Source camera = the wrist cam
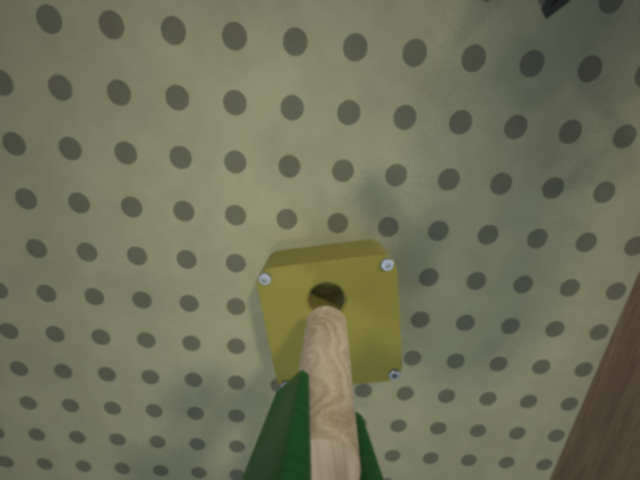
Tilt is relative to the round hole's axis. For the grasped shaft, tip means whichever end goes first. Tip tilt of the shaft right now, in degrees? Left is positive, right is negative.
-2°
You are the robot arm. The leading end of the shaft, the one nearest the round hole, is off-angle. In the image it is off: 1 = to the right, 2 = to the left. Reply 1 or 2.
1
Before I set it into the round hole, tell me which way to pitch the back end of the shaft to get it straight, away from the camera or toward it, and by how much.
Away from the camera by 2°
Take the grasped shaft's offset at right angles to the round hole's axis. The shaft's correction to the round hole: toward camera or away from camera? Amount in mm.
Toward camera, 2 mm.
